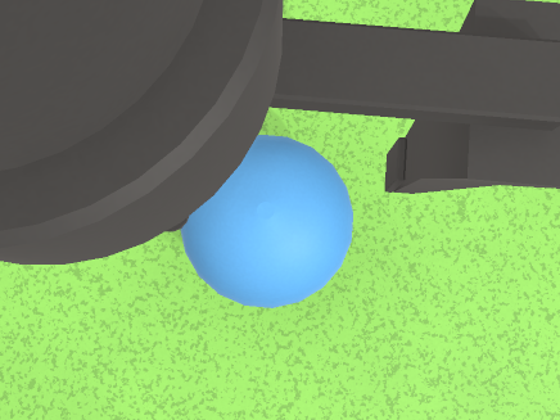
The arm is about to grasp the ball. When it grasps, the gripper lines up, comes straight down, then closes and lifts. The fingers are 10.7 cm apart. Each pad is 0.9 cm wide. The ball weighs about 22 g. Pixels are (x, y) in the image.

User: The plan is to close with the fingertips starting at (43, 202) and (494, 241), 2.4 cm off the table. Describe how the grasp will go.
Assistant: It's held firmly, and lifts cleanly.
